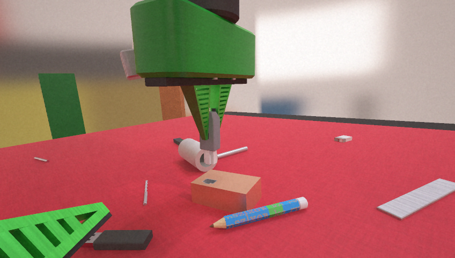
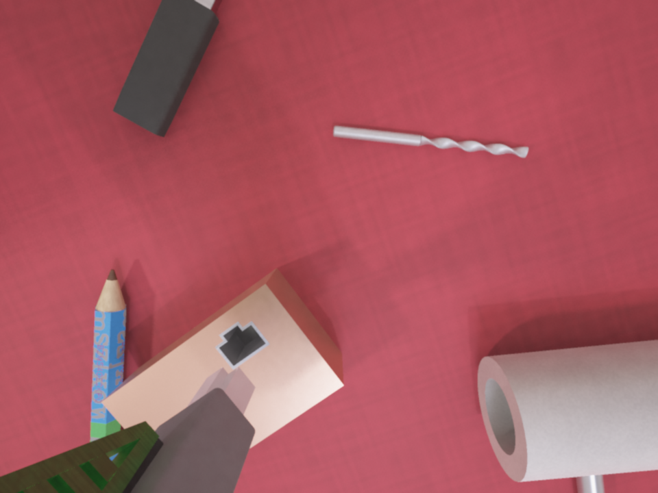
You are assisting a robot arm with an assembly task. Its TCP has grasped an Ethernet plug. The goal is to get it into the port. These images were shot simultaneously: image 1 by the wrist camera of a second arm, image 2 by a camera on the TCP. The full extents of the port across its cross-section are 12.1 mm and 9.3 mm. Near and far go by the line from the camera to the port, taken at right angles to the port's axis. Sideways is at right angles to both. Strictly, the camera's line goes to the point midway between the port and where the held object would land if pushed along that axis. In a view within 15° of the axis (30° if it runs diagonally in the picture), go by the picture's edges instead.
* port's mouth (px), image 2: (242, 345)
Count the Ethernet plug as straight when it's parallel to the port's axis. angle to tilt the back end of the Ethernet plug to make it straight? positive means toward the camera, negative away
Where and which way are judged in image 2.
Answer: +3°
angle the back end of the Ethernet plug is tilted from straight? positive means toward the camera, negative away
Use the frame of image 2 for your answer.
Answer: -3°
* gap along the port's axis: 19.2 mm
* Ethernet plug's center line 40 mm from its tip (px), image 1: (209, 124)
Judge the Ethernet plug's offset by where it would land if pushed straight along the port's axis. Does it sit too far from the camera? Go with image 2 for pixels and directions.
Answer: Yes.
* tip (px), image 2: (229, 388)
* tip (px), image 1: (210, 162)
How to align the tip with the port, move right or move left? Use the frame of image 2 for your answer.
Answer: left
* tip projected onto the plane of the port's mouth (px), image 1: (212, 180)
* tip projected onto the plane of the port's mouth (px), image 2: (246, 354)
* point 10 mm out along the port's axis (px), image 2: (233, 360)
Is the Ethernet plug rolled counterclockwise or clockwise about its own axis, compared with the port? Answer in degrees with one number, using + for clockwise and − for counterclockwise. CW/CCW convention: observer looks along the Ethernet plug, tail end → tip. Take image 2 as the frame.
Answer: 0
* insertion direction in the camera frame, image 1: [0.06, 0.98, 0.19]
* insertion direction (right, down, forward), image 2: [0.01, -0.15, 0.99]
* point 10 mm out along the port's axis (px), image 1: (209, 172)
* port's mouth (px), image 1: (209, 181)
